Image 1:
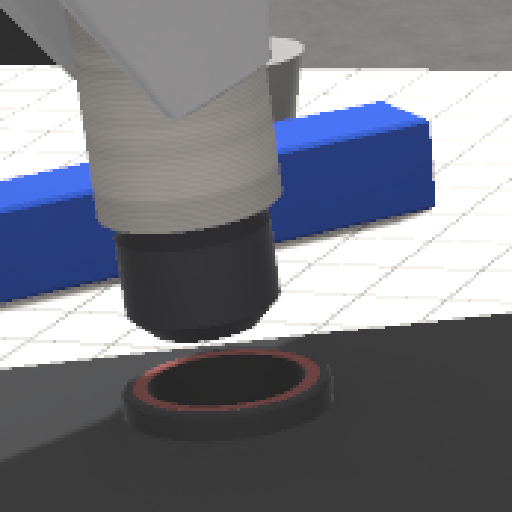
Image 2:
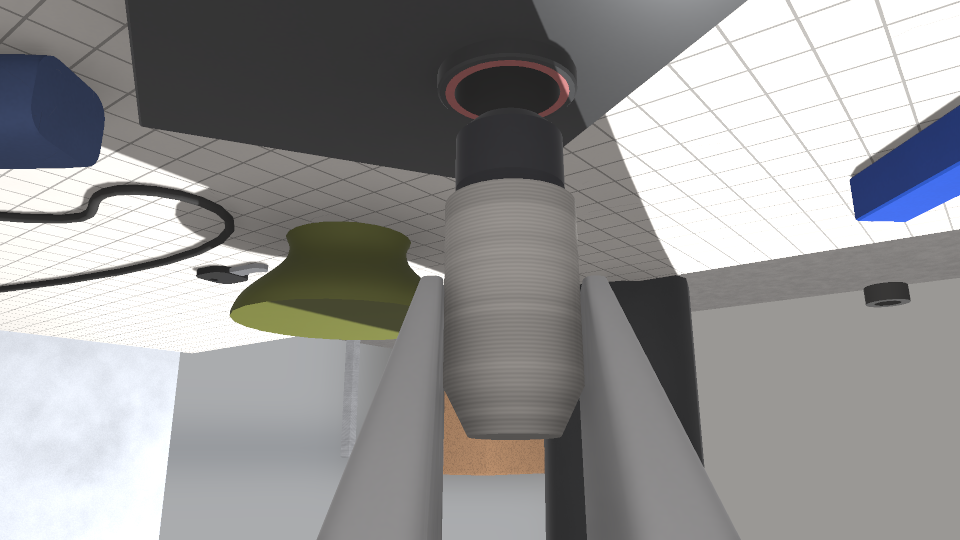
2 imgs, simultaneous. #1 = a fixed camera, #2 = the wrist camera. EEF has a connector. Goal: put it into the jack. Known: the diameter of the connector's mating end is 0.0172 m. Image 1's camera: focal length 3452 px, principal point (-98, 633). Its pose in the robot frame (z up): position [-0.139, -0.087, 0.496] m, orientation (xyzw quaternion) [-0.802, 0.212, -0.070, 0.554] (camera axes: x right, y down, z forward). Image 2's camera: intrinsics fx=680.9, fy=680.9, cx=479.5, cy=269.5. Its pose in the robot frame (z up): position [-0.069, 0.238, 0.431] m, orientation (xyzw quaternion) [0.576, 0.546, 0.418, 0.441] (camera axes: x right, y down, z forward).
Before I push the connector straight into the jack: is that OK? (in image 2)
Not yet. Swing the connector's rear end 3° away from the viewer, pivoting on its tip. Move the connector 2 mm away from the viewer. Then push it straight in.
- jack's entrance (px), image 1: (226, 380)
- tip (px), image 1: (206, 324)
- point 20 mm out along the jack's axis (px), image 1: (210, 207)
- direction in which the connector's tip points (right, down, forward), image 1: [0.17, 0.91, 0.39]
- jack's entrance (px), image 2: (507, 94)
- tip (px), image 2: (508, 127)
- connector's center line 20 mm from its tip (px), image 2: (510, 242)
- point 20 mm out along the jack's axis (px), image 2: (508, 206)
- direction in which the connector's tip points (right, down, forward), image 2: [0.00, -0.95, 0.30]
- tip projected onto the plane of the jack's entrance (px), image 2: (508, 89)
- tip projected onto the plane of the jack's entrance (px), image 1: (211, 383)

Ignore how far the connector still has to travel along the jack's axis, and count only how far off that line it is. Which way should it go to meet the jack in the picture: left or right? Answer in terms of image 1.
Right
